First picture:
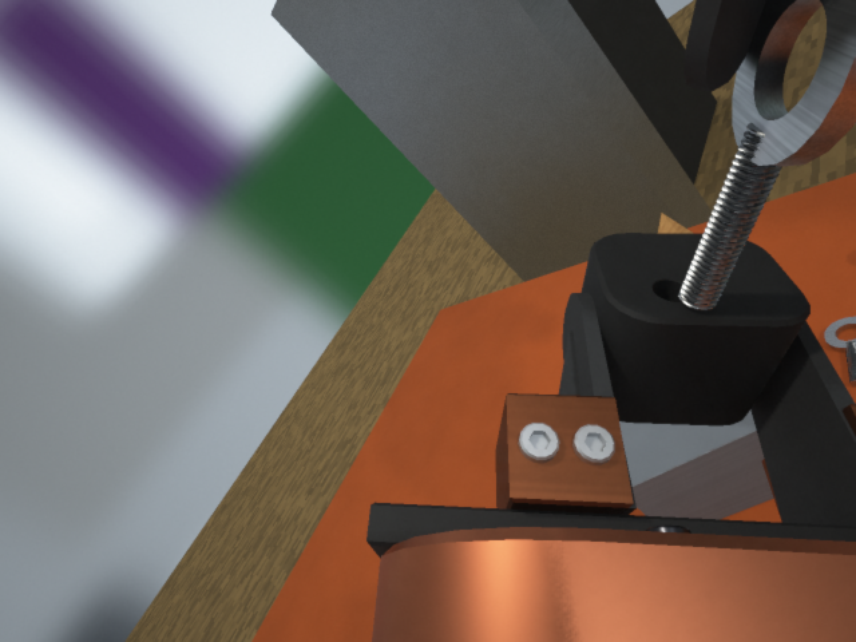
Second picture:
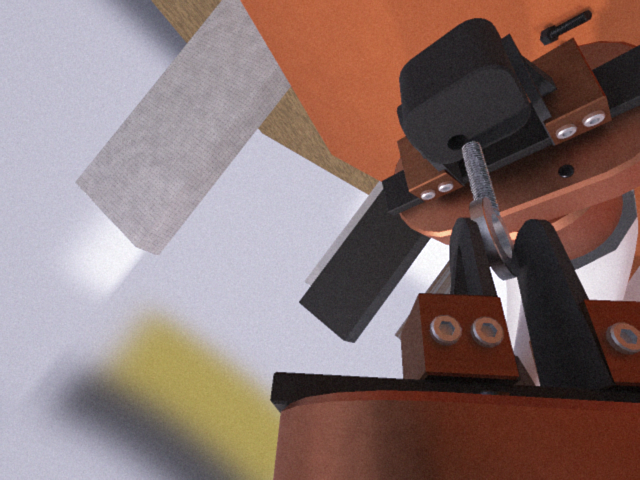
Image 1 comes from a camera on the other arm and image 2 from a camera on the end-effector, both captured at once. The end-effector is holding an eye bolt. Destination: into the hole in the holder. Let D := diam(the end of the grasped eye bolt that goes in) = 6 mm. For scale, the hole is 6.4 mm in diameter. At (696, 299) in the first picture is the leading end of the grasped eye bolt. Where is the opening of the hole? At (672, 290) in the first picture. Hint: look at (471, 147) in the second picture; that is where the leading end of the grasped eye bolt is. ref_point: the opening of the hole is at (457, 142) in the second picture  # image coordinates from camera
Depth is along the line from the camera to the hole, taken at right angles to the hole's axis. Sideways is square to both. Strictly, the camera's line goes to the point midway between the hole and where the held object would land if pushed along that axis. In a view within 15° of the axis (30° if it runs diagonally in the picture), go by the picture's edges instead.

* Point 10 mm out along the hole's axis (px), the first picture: (690, 240)
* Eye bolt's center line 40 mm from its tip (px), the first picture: (820, 21)
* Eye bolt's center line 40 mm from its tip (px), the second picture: (498, 250)
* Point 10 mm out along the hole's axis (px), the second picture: (462, 164)
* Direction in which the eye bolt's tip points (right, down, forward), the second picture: [0.05, -0.83, 0.55]
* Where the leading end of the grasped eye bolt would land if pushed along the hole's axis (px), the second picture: (470, 145)
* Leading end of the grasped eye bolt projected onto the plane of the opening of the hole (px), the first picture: (695, 304)
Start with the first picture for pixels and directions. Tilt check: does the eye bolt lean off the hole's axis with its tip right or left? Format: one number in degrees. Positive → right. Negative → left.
-1
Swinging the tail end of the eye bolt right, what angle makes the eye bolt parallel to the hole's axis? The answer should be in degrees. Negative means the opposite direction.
-1
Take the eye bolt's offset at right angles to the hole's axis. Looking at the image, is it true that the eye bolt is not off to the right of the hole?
No
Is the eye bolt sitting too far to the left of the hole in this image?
No
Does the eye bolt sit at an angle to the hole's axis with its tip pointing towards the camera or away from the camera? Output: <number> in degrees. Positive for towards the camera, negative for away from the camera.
0
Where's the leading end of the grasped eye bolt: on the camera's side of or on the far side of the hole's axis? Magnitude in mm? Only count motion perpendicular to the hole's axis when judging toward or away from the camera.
Camera's side, 2 mm
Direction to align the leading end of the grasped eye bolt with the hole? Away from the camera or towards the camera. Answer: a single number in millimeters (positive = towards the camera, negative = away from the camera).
-2
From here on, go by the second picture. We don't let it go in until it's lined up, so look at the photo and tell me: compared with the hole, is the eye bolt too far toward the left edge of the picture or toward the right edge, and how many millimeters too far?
Toward the right edge, 3 mm
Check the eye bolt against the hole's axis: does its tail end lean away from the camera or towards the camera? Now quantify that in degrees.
0 deg
